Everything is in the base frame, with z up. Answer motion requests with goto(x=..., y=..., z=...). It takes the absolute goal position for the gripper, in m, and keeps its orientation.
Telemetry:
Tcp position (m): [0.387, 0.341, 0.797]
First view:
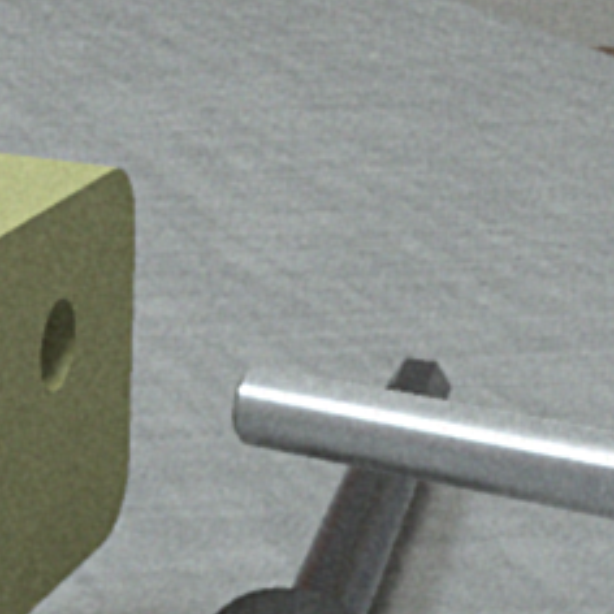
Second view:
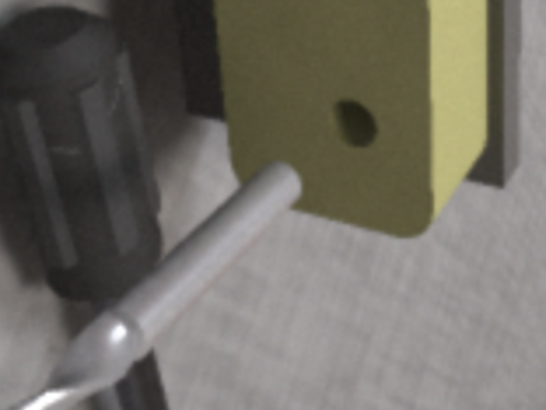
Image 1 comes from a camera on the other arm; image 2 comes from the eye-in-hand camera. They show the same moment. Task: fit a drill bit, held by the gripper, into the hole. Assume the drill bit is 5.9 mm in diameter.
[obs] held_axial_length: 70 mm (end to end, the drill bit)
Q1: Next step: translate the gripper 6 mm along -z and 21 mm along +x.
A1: goto(x=0.408, y=0.341, z=0.791)
